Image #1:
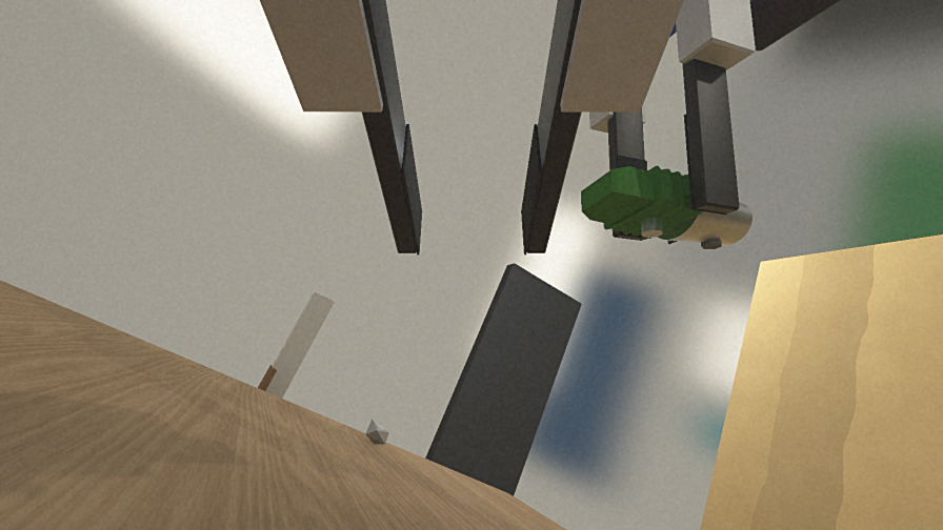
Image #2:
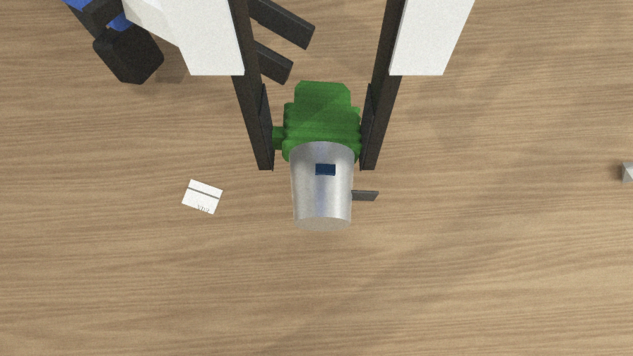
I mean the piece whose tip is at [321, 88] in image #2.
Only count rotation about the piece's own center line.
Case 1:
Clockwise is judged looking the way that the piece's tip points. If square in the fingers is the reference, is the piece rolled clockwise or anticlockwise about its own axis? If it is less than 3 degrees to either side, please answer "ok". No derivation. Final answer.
Clockwise
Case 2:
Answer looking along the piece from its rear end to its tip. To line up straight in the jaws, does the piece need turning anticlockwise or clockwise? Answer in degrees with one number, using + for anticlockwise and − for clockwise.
6
